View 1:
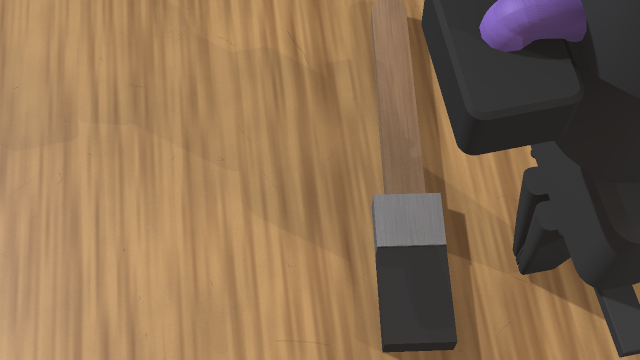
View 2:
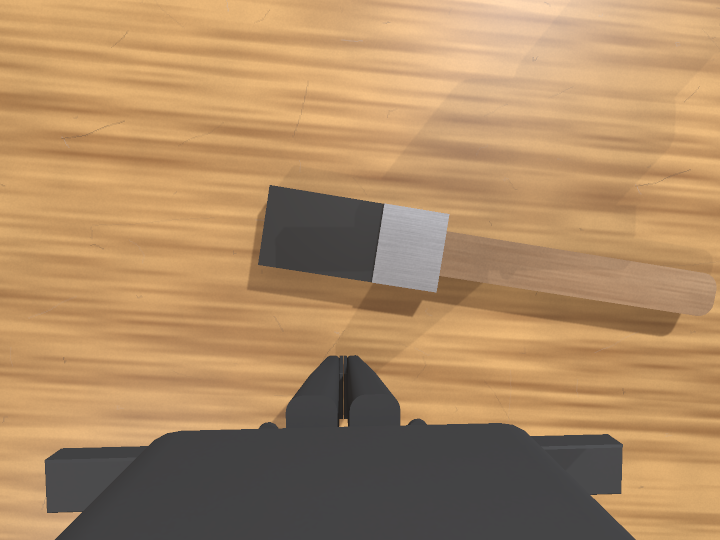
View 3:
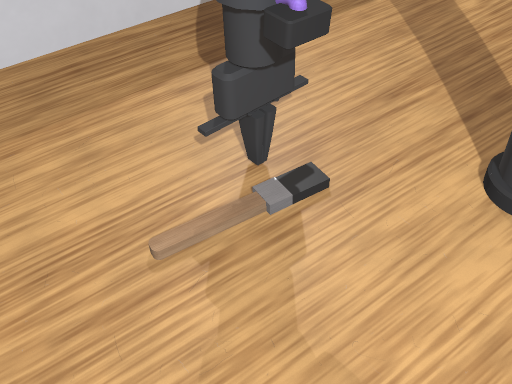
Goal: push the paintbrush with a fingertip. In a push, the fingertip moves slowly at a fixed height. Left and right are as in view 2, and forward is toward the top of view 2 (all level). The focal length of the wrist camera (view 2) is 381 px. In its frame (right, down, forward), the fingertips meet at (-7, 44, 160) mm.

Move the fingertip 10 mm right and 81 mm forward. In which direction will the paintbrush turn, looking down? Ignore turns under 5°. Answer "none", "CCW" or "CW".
CW

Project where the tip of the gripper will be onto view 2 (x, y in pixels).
(366, 179)

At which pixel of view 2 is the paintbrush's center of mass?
(462, 257)

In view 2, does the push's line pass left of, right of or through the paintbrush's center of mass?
Left of it
